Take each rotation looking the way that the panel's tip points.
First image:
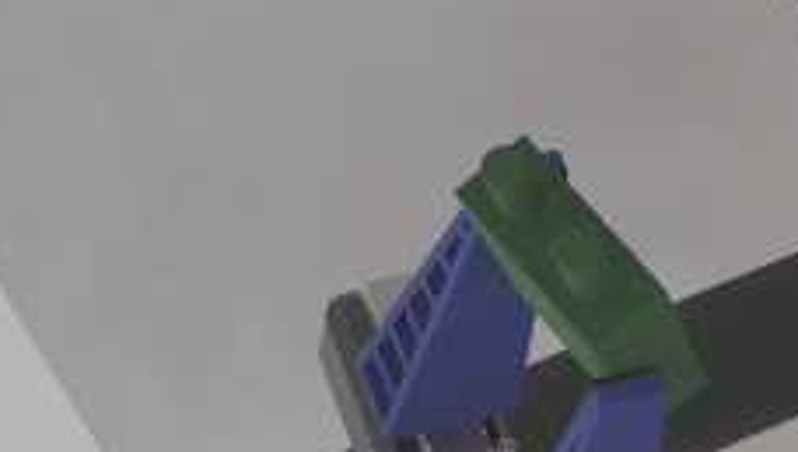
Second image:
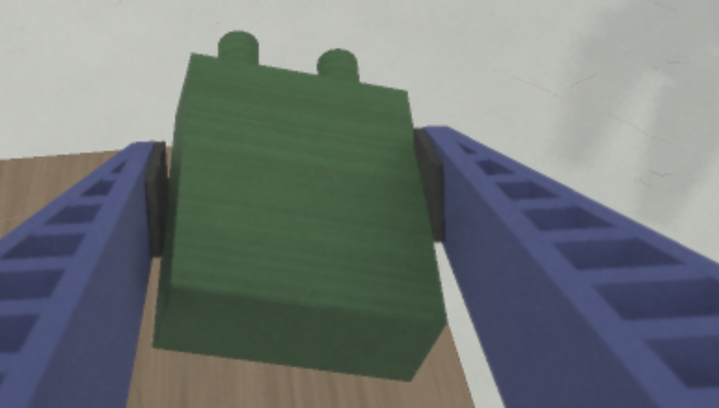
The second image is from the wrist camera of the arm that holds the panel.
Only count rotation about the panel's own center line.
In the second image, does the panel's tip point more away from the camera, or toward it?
away

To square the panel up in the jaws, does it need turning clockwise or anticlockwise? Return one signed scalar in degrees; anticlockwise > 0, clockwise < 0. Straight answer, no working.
16

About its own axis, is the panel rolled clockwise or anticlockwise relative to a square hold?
clockwise
